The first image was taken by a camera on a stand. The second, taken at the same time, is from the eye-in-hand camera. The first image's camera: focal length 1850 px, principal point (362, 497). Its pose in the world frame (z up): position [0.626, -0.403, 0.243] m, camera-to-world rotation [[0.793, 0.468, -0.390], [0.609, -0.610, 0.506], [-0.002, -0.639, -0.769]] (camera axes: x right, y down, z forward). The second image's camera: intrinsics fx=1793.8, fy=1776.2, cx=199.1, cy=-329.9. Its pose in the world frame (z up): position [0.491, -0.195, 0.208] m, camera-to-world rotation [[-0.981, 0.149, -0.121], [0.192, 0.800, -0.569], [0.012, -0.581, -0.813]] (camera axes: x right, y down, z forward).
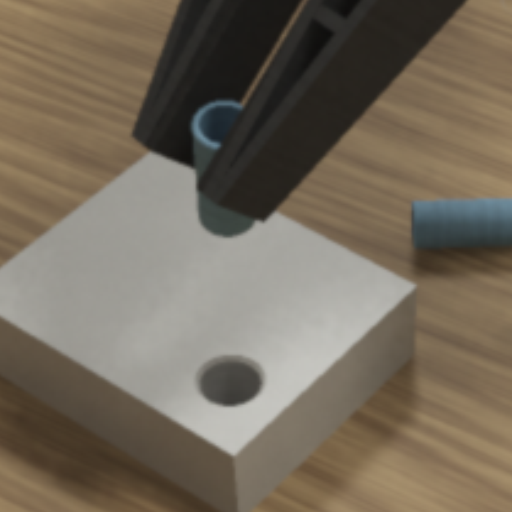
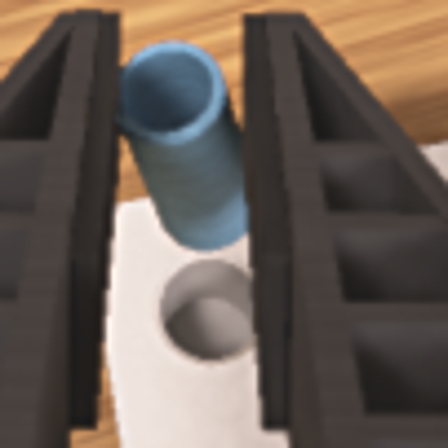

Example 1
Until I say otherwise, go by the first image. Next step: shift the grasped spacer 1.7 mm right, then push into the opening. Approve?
No. That move goes the wrong way. Swing the grasped spacer's tail end 11° farther from the camera, pivoting on its leading end. Move the grasped spacer 1.7 mm left. Then guide it straight in.
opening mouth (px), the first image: (230, 380)
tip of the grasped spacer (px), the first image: (227, 213)
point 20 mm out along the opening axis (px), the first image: (223, 294)
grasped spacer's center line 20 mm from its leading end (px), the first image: (224, 127)
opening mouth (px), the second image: (210, 306)
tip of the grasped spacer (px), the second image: (208, 202)
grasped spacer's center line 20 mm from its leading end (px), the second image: (169, 94)
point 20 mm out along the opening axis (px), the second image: (213, 245)
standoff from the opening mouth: 36.7 mm
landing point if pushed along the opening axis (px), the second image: (202, 320)
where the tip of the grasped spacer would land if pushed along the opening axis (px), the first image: (240, 378)
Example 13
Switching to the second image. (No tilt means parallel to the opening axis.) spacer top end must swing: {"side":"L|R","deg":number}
{"side":"R","deg":10}
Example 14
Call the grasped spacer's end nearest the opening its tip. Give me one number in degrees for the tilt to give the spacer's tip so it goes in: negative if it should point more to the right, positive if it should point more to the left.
+10°
